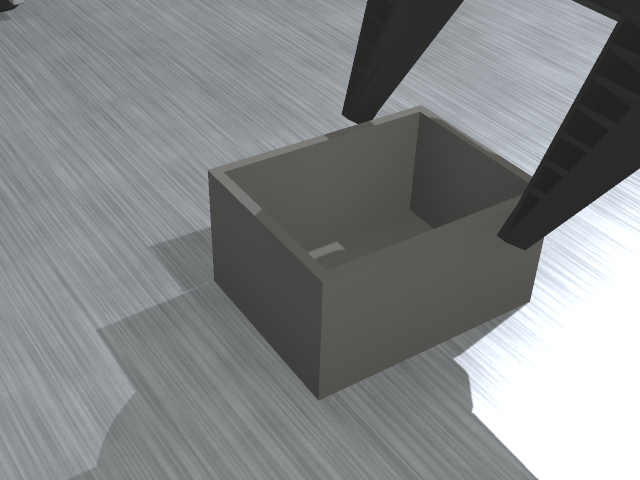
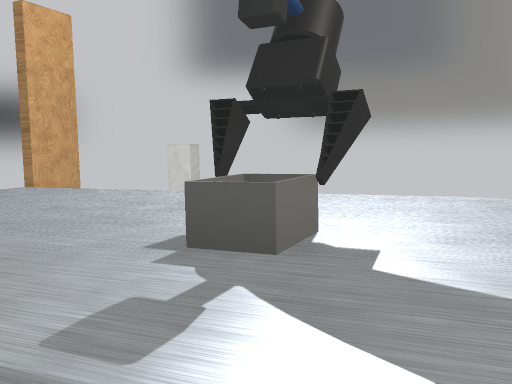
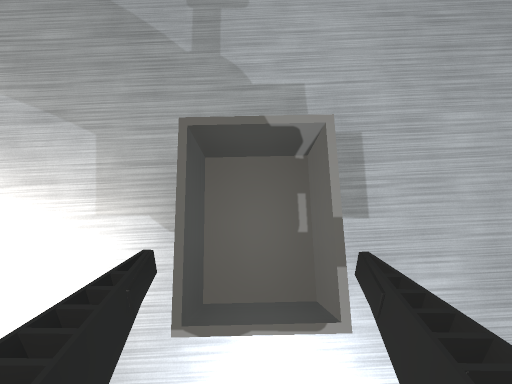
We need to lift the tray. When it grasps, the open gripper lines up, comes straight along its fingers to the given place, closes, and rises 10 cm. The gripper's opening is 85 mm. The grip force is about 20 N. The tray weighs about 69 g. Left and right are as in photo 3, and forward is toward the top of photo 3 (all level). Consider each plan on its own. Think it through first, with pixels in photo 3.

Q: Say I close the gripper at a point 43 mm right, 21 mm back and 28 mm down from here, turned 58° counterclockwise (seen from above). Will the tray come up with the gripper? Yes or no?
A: Open fingertips: (298, 381) and (378, 230)
Their height above the table: 17 mm
Way in: clear.
The fingers overlap it by 4 mm from their tips.
They meet a corner or a slope.
That's too steep for friction to hold.
Answer: No

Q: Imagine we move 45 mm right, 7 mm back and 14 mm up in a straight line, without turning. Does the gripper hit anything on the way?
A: Path of the gripper's tip: (255, 262) to (379, 284)
Height above the table: 45 mm to 59 mm
After 10 mm, a finger hits the tray at (174, 264).
Answer: Yes

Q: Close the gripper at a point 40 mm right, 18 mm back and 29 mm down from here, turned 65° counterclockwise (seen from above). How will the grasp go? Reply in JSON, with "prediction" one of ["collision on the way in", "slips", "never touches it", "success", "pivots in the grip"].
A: Open fingertips: (300, 379) and (364, 221)
Their height above the table: 16 mm
Way in: clear.
The fingers overlap it by 10 mm from their tips.
They meet a corner or a slope.
That's too steep for friction to hold.
Answer: {"prediction": "slips"}
